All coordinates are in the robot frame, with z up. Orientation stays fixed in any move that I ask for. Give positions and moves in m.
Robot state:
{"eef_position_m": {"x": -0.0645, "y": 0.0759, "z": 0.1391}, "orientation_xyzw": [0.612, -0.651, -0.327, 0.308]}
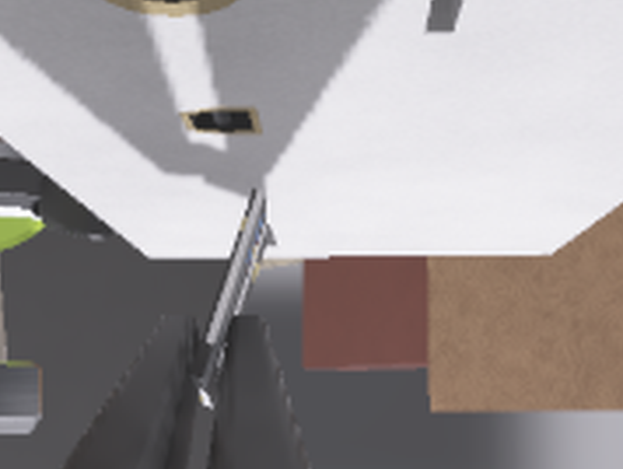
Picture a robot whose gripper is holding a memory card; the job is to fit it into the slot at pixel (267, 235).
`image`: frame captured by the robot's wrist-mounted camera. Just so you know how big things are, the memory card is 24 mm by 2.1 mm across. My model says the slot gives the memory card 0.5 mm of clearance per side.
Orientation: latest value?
[0.612, -0.651, -0.327, 0.308]

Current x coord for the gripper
-0.0645
